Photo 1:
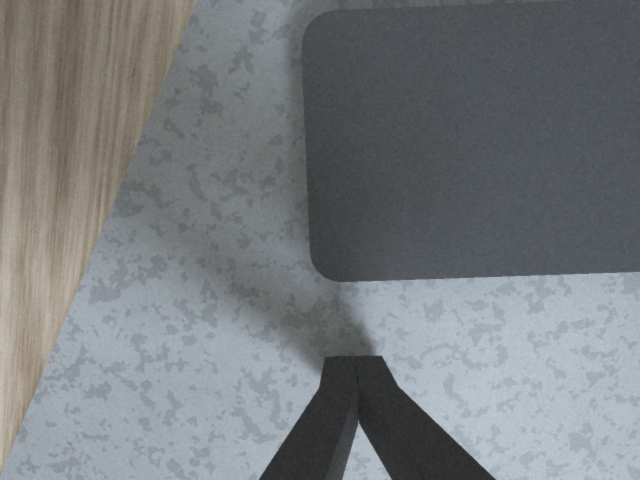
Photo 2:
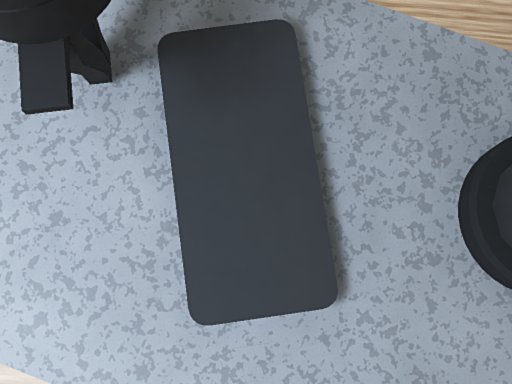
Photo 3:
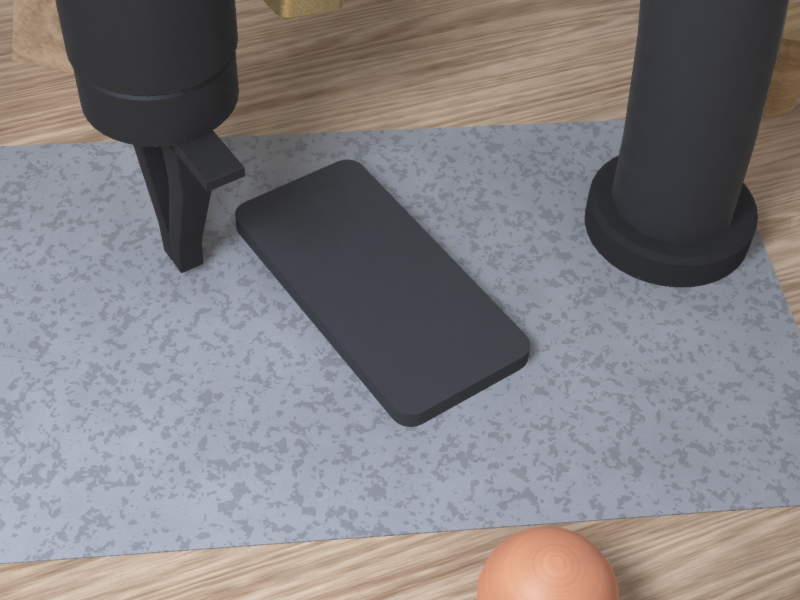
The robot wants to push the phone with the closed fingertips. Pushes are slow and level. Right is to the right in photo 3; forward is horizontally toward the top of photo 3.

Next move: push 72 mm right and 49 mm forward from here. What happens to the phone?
It slides, and turns clockwise by about 30° (seen from above).
